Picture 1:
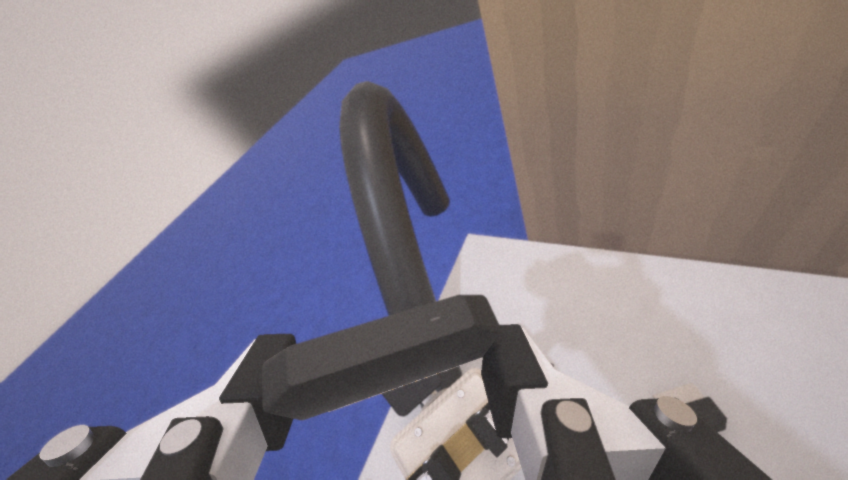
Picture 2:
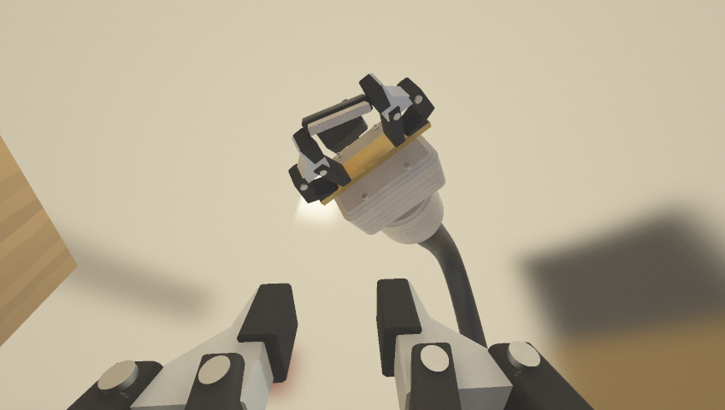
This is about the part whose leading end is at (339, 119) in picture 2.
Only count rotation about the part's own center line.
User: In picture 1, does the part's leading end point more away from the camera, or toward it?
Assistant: Away
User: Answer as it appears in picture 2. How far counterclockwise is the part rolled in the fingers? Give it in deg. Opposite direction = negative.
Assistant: -15.6
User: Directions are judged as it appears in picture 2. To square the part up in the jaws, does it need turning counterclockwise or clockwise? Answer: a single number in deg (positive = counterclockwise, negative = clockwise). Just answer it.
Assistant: +15.6
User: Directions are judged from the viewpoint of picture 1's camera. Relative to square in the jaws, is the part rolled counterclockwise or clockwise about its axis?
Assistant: Counterclockwise
